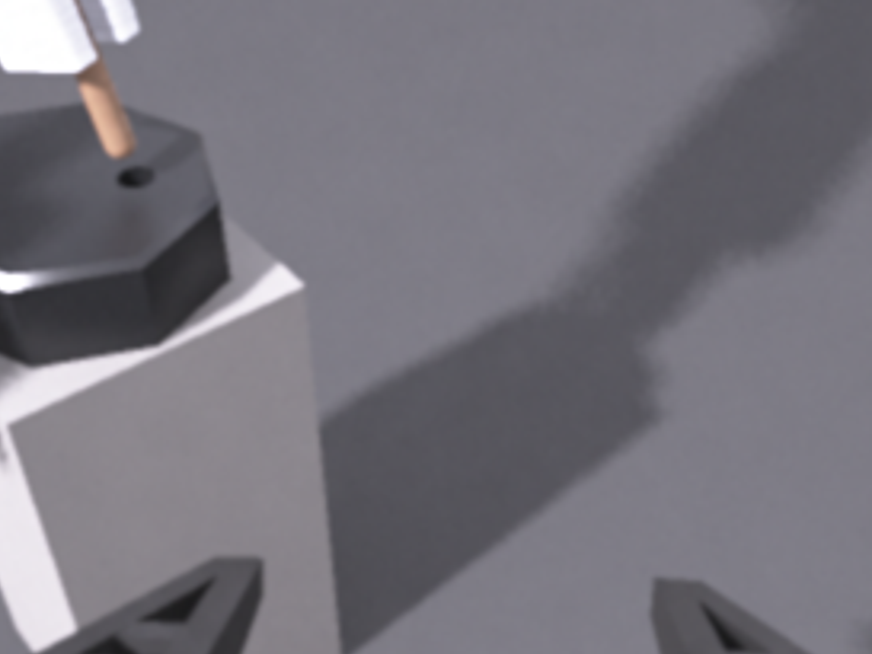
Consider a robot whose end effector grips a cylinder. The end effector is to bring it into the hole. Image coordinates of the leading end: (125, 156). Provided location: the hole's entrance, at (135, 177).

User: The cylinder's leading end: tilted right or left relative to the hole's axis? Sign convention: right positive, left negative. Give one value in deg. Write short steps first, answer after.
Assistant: Leading end at (125, 156)
10 mm back along its center line: (102, 100)
If it were straight, that would be at (114, 103)
The difference has a component of 11.3 px left
At about 6.23 px/mm, that's 11.3 / 6.23 = 1.8 mm
Its back end leans asin(1.8 / 10) = 10° that way, so its leading end points right
Answer: 10

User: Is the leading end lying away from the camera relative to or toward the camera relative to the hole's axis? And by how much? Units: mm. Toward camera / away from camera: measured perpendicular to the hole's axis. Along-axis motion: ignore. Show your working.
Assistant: Leading end at (125, 156), hole at (135, 177)
Gap along the axis ≈ 5.0 mm
Pushed straight in, it lands at (130, 181)
Its miss has a component of 3.5 px toward the camera
Scale that way ≈ 3.34 px/mm
Offset = 3.5 / 3.34 = 1.0 mm
Answer: toward, 1.0 mm

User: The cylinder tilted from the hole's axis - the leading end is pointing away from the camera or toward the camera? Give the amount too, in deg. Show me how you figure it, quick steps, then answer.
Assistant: If it were straight, the cylinder would be seen about 57° from end-on
It's seen about 69° from end-on
Its back end leans 69 - 57 = 12° away from the camera, so its leading end points toward the camera
Answer: toward, 12°

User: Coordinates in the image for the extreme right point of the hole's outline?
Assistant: (155, 174)

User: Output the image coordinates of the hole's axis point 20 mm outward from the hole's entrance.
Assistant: (114, 71)

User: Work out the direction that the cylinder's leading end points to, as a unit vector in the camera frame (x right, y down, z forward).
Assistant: [0.22, 0.74, 0.63]

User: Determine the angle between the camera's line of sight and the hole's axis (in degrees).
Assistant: 57°
